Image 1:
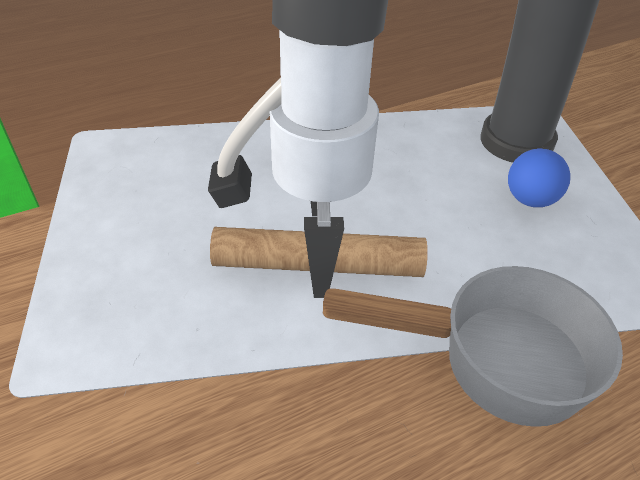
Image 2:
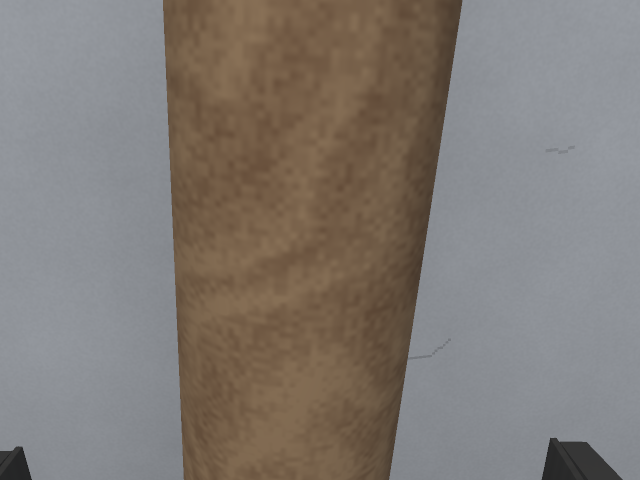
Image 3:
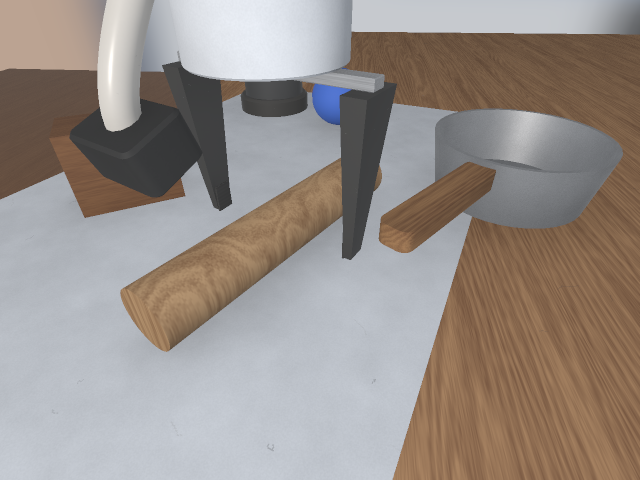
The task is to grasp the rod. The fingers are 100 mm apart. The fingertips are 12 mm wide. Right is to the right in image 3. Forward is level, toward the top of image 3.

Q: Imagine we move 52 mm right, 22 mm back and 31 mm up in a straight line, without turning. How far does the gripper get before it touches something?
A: About 10 mm
